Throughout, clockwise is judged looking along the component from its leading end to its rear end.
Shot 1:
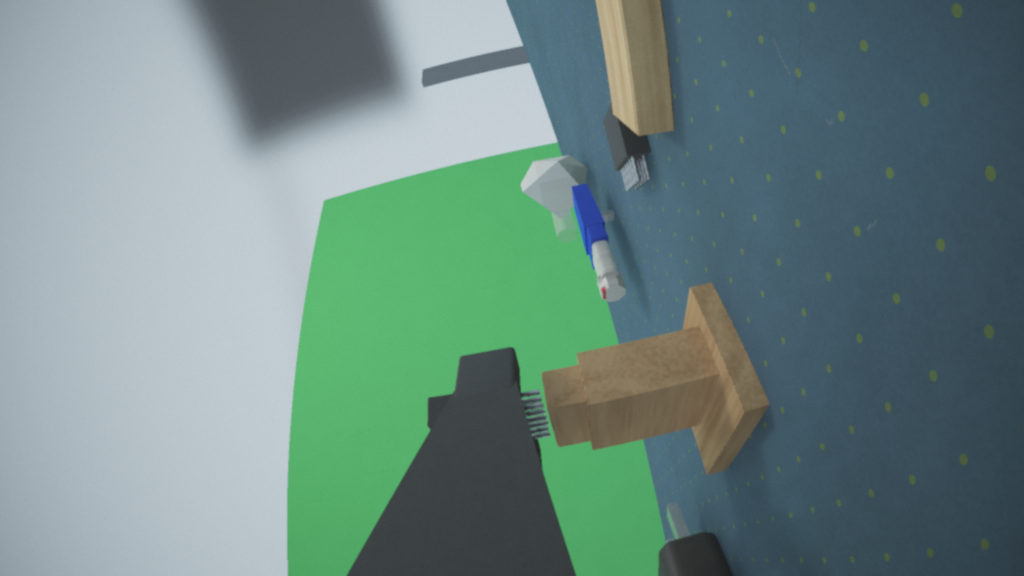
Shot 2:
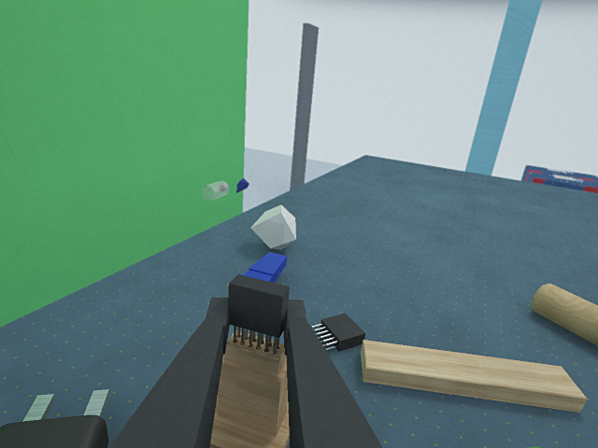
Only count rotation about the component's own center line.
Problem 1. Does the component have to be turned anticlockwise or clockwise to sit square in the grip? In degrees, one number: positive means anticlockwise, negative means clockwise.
-21.3
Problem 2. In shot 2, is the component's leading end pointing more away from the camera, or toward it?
Away
